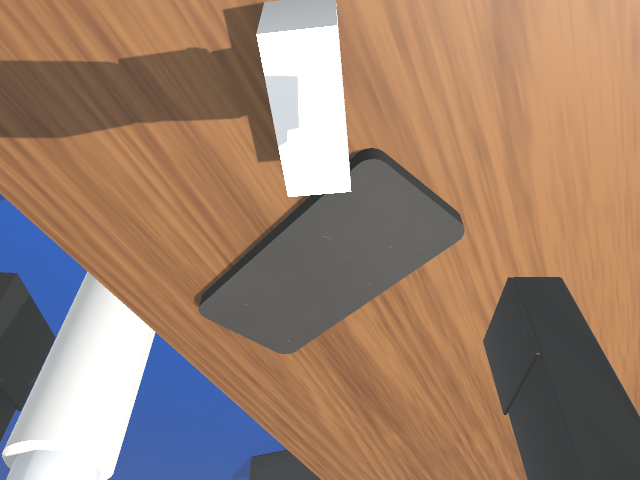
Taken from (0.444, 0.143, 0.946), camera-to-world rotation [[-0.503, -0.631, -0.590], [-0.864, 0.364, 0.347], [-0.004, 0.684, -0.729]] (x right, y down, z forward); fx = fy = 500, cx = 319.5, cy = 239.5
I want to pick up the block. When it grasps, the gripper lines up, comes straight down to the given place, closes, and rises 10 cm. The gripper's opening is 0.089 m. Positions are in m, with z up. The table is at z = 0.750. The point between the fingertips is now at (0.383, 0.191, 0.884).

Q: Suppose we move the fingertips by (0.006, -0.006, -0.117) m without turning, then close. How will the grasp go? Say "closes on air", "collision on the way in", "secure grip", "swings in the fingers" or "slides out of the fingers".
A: secure grip

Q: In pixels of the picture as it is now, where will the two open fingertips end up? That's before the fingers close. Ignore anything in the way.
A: (172, 35) and (422, 37)

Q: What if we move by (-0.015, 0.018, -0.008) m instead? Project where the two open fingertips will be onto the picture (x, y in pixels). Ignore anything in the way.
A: (55, 338) and (430, 341)

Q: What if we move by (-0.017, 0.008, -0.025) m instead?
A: (114, 276) and (460, 279)

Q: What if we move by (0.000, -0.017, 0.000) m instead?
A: (101, 276) and (588, 281)

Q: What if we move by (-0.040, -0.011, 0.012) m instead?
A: (203, 434) and (613, 437)
